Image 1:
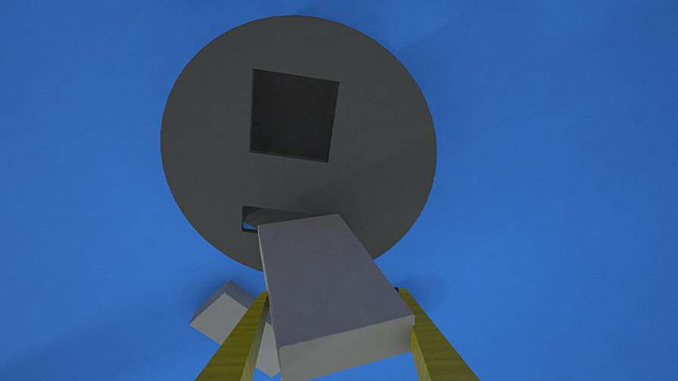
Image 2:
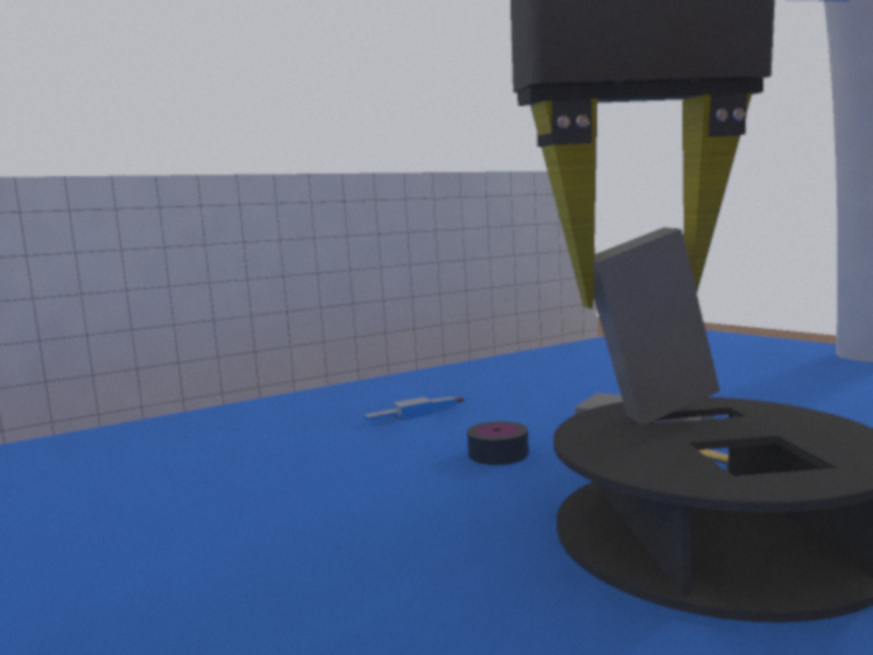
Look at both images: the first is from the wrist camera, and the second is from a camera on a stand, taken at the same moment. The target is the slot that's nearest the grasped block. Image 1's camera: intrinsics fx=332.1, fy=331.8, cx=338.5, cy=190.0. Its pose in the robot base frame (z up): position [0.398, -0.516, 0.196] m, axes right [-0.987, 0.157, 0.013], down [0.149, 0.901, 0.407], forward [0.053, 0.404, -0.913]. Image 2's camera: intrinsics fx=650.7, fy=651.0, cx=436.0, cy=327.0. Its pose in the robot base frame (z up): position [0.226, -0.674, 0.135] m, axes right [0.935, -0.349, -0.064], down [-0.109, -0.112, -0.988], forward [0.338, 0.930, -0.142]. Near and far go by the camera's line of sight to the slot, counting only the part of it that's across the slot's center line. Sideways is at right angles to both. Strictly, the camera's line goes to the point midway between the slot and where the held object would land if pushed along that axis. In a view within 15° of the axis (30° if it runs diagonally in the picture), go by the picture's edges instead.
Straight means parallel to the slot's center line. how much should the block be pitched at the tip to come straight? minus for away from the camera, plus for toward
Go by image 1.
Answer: +8°
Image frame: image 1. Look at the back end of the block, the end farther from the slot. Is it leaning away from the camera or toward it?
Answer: Toward it
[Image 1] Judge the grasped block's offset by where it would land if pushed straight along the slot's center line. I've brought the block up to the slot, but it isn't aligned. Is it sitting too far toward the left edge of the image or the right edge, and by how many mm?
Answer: The right edge, 9.9 mm
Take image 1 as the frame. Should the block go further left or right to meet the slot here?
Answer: left
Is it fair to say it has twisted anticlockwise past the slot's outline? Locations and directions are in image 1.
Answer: Yes
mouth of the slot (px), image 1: (282,223)
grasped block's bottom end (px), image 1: (300,232)
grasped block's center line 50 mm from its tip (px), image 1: (325,290)
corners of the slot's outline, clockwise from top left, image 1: (242,205), (324,215), (321,240), (241,231)
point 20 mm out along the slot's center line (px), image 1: (276,244)
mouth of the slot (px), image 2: (693,415)
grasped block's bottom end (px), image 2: (673,403)
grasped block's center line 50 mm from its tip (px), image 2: (647,305)
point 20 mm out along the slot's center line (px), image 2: (693,373)
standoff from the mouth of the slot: 0.0064 m
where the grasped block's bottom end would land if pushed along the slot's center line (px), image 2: (673,416)
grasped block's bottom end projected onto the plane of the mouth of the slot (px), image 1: (301,225)
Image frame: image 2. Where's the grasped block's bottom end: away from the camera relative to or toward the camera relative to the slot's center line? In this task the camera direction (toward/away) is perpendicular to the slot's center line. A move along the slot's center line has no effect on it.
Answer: toward
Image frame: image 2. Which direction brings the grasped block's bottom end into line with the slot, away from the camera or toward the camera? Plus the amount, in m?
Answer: away, 0.0040 m
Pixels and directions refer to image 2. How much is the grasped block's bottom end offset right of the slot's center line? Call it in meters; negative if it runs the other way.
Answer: -0.0091
